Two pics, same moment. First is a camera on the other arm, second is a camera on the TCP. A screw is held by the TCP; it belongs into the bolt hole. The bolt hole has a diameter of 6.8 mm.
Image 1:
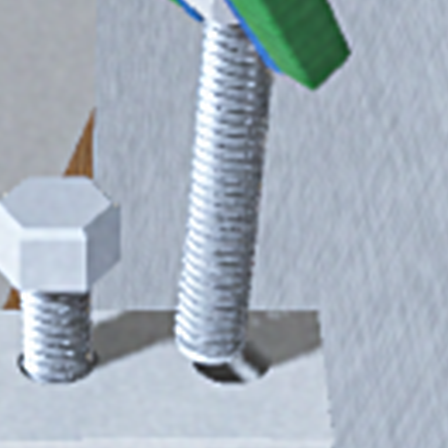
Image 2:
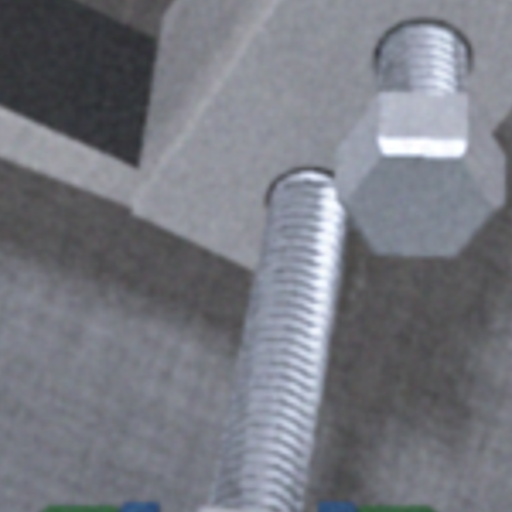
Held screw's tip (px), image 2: (312, 202)
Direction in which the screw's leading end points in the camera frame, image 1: [-0.08, 0.93, 0.37]
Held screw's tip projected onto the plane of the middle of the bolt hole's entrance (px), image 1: (210, 367)
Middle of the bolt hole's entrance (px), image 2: (311, 204)

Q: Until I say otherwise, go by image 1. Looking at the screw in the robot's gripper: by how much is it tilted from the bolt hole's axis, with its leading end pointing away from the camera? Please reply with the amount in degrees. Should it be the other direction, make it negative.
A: 2.3

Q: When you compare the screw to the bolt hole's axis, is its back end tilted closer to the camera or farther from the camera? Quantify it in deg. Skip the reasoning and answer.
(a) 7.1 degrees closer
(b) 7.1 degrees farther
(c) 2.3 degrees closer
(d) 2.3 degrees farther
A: c
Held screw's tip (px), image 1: (210, 343)
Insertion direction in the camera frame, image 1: [-0.01, 0.94, 0.33]
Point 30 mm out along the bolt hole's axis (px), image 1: (237, 40)
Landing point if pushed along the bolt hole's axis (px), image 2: (313, 181)
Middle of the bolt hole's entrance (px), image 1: (232, 360)

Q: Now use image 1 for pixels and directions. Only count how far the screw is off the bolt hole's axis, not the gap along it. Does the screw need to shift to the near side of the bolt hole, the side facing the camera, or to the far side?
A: far

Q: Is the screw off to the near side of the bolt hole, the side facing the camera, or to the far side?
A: near
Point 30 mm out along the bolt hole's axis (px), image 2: (287, 509)

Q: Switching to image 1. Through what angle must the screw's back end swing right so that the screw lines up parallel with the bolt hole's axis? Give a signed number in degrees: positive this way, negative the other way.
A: -4.2

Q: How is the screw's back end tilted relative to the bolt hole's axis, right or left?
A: Right
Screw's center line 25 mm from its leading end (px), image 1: (235, 83)
